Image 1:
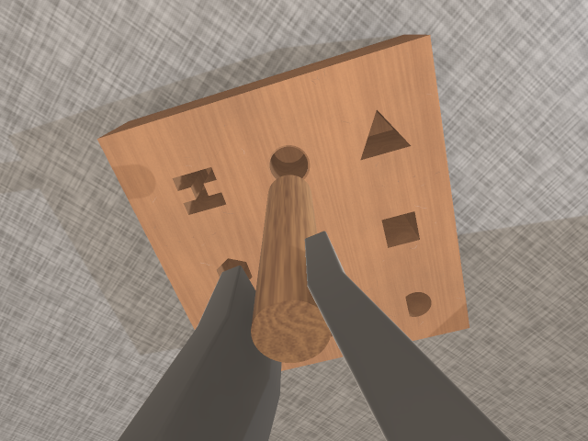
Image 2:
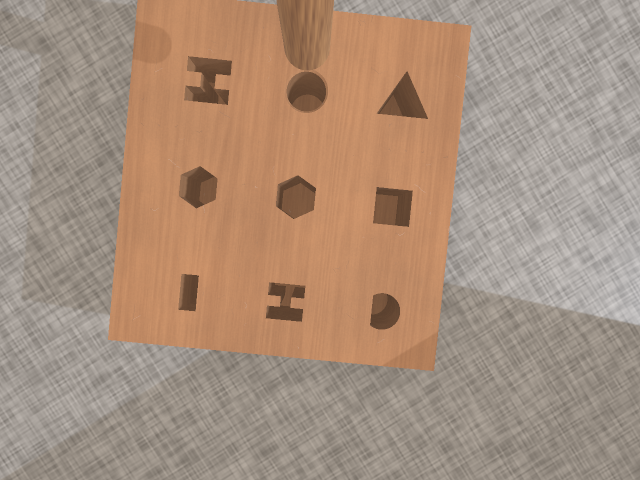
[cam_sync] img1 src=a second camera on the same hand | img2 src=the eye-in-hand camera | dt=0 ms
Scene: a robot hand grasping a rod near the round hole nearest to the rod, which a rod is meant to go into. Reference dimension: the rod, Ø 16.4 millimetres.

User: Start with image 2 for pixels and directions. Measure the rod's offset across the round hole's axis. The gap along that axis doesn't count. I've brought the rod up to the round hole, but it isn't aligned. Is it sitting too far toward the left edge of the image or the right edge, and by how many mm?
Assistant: The right edge, 1.3 mm

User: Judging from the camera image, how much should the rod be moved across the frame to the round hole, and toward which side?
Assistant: 1.3 mm toward the left

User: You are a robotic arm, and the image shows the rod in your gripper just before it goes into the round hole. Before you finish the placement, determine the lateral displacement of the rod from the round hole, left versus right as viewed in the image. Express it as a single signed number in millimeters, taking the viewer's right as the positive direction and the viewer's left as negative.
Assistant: +1.3 mm

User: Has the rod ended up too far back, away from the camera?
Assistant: Yes
